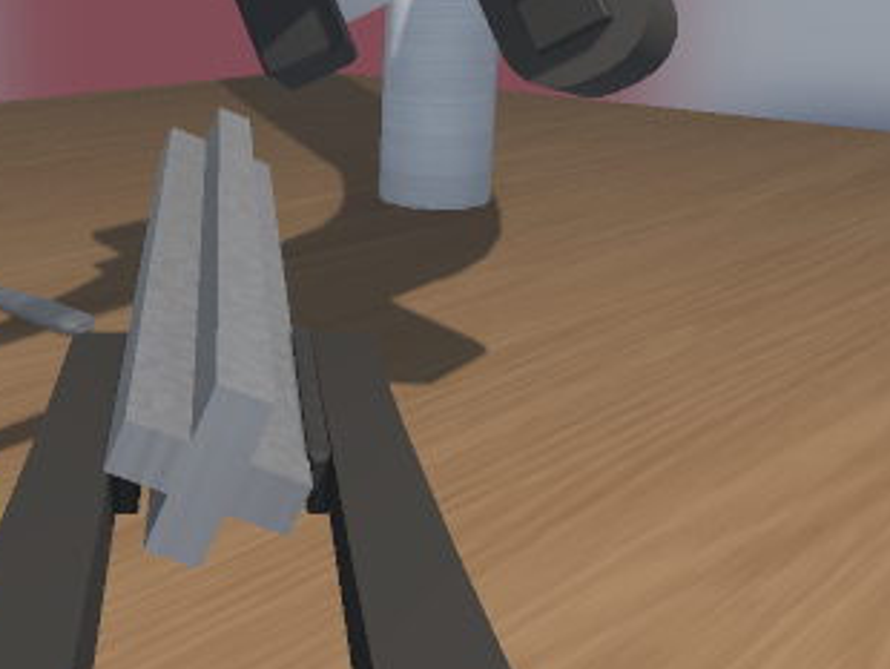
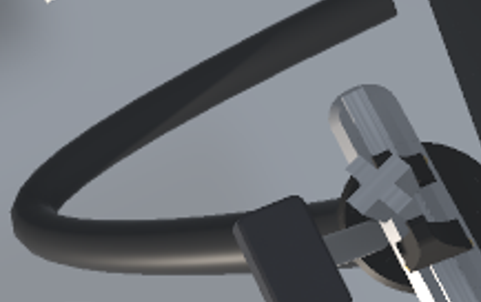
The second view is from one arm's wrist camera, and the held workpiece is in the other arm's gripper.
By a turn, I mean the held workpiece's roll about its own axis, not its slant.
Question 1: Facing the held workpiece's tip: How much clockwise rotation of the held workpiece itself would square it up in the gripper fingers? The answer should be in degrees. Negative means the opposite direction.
22

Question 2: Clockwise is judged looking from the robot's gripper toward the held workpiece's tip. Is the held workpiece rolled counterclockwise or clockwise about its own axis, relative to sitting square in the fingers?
Clockwise

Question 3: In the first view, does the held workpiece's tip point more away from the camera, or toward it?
Away
